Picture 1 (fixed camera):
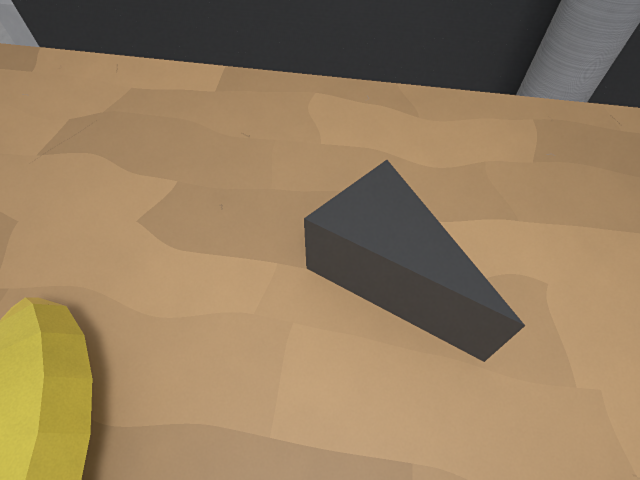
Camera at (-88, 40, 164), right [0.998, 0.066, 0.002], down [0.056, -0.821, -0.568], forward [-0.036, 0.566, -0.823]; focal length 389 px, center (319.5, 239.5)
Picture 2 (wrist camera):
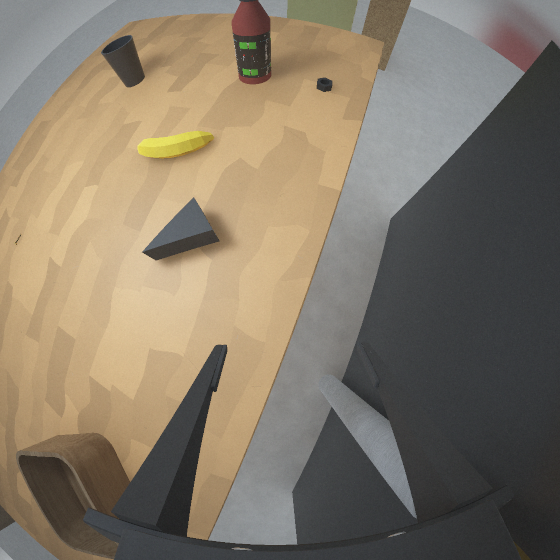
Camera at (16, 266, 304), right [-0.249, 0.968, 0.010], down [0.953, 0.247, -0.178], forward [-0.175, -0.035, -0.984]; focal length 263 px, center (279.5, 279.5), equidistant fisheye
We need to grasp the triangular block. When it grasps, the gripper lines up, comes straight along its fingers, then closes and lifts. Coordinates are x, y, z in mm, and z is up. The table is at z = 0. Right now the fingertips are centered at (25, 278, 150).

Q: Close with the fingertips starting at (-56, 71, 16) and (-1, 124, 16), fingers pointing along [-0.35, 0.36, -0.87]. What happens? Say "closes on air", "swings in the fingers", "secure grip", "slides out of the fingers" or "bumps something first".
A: secure grip
